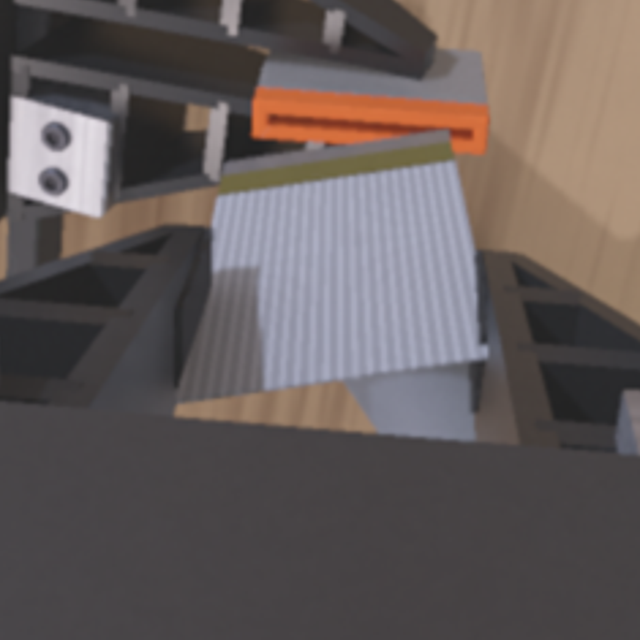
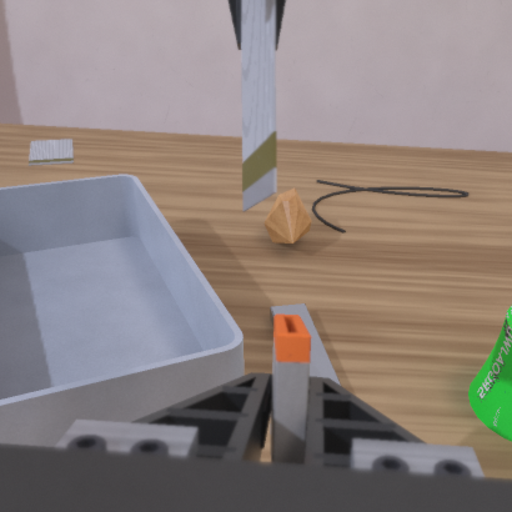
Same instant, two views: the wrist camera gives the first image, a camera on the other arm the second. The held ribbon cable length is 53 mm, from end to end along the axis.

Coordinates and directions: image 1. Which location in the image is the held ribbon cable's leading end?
(336, 147)
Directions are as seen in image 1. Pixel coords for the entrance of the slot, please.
(370, 128)
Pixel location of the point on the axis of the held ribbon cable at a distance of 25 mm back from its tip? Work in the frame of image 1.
(336, 236)
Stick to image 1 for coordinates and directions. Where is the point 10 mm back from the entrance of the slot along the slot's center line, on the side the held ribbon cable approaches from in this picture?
(368, 158)
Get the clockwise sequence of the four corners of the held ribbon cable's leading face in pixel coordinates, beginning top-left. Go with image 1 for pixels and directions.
(230, 161), (442, 129), (442, 133), (230, 165)
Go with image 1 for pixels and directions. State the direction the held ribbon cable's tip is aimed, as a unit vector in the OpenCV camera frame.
[-0.04, -0.39, 0.92]
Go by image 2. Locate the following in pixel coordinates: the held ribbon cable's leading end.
(257, 203)
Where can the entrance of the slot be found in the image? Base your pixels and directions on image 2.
(290, 322)
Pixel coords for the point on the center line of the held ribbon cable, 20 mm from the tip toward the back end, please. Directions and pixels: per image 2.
(256, 95)
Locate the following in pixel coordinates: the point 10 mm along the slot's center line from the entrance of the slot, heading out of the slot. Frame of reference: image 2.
(292, 273)
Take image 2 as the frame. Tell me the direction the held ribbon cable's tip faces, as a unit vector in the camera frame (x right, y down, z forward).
[0.00, 1.00, 0.09]
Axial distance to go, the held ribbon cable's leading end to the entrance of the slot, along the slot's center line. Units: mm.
23.3 mm
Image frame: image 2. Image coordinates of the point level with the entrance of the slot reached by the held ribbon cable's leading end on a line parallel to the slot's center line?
(253, 323)
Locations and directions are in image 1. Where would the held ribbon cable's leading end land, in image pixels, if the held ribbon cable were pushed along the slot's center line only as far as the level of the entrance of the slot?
(345, 78)
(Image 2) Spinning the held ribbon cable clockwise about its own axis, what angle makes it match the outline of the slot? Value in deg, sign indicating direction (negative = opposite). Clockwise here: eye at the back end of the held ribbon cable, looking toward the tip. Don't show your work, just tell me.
13
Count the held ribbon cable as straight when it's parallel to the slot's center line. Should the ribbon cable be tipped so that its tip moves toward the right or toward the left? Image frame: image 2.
Its tip should move toward the left.
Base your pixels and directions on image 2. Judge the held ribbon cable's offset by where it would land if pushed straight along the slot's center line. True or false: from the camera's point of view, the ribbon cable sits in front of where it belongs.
True
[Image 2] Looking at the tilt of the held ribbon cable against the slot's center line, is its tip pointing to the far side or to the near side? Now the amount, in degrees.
3 degrees to the near side
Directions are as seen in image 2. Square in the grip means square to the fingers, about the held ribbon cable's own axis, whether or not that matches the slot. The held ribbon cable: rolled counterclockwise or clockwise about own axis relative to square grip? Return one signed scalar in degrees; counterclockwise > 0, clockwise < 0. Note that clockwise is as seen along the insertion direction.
13
